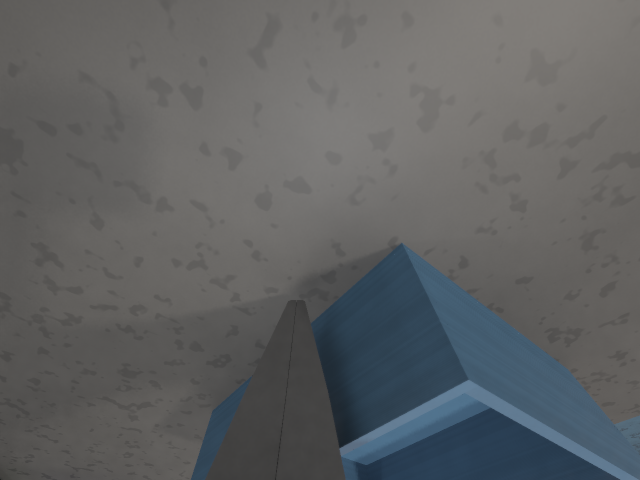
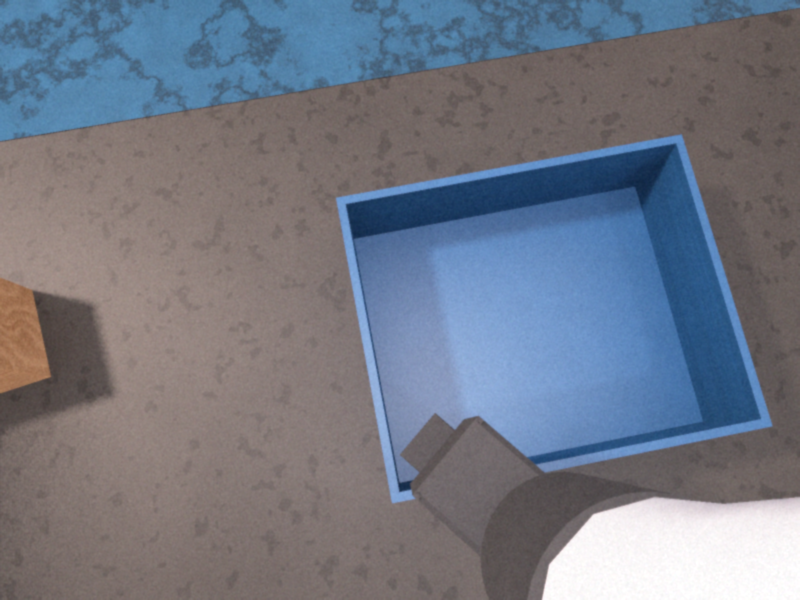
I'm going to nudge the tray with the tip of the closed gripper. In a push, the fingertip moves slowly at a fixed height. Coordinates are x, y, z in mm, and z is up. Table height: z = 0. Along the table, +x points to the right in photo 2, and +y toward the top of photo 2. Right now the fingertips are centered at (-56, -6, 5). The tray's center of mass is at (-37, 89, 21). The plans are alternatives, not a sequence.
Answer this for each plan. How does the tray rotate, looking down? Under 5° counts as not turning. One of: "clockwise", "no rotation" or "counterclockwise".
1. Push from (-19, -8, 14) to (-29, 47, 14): no rotation
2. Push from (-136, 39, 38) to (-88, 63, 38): no rotation
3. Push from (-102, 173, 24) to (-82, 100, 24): counterclockwise
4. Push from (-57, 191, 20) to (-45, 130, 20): no rotation
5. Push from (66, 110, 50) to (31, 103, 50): no rotation
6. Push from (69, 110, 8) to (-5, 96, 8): no rotation
